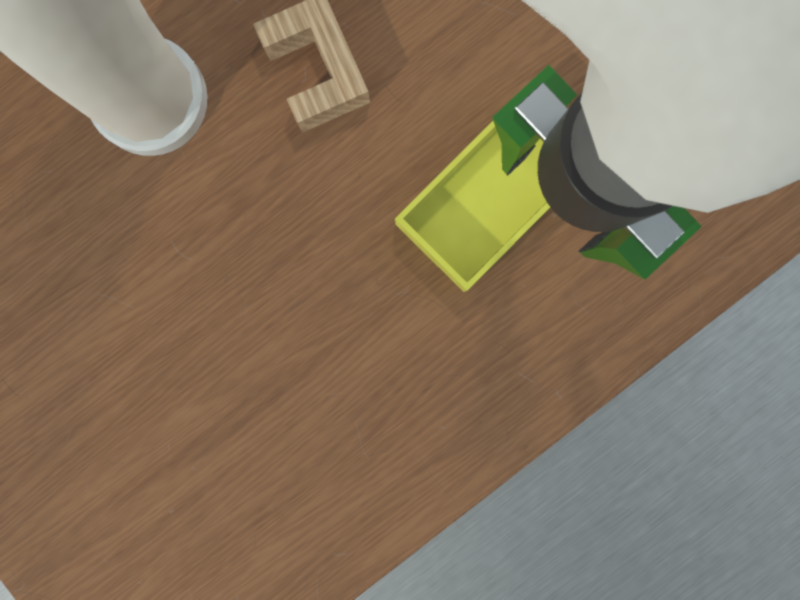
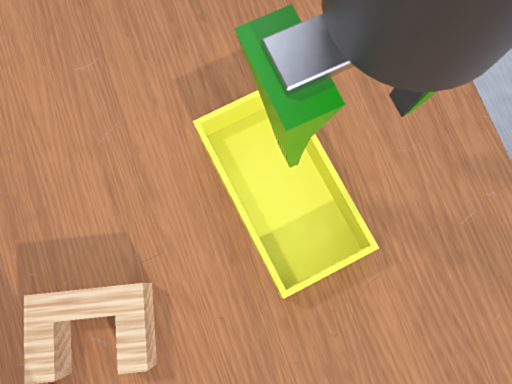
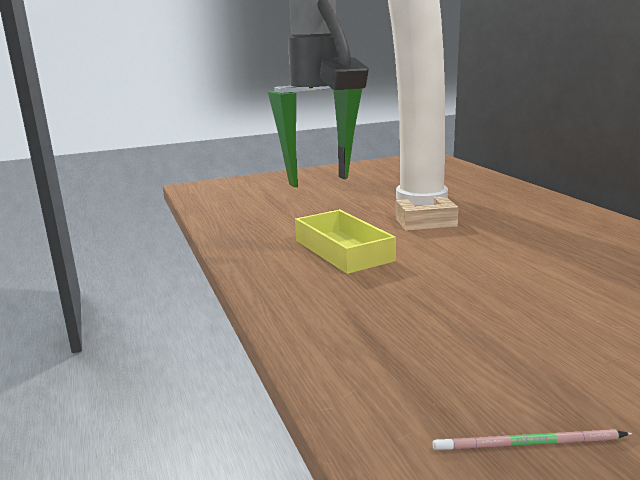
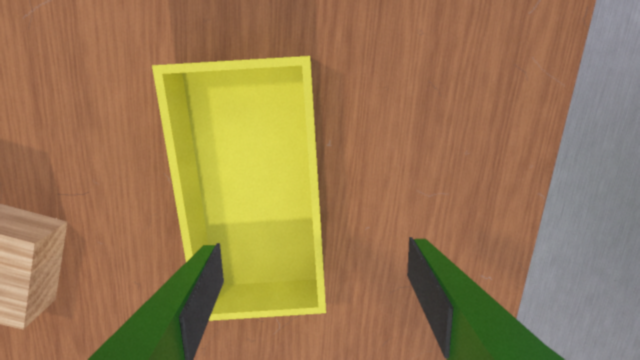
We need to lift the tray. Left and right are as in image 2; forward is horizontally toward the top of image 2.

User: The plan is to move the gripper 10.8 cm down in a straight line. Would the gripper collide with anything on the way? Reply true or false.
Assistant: true
